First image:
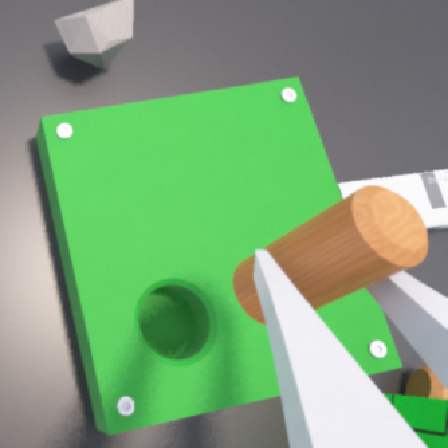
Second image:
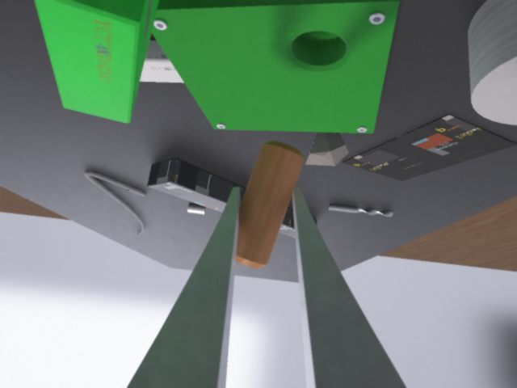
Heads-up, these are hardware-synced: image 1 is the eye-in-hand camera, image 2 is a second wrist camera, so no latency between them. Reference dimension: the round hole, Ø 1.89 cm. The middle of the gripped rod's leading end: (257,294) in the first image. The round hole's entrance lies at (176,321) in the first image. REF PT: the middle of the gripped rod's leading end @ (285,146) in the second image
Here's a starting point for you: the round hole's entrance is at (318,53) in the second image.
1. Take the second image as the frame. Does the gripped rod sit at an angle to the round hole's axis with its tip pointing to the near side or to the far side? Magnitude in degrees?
near side, 12°
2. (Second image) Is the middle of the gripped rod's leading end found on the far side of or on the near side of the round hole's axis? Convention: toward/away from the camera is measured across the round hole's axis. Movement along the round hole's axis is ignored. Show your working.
The second image: tip at (285,146), round hole at (318,53)
The first image: tip at (257,294), round hole at (176,321)
Let g be the gap along the axis, d the offset away from the second image's camera, and s the offset to the right in the second image
s ≈ -8.0 mm
In the second image it looks 29.3 mm out along the axis: 0.8 g + 0.6 d + 0.02 s = 29.3
In the first image it looks -2.5 mm across the axis (down is positive): -0.99 d - 0.11 s = -2.5
Solving: g = 34.3 mm, d = 3.4 mm
Final answer: far side
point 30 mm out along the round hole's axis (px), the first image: (217,314)
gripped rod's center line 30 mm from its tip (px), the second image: (254,234)
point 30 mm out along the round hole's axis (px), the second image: (311,132)
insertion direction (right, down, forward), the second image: [0.11, -0.95, 0.30]
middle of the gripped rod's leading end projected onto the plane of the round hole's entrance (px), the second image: (294,57)
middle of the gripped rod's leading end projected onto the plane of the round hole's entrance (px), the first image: (204,306)
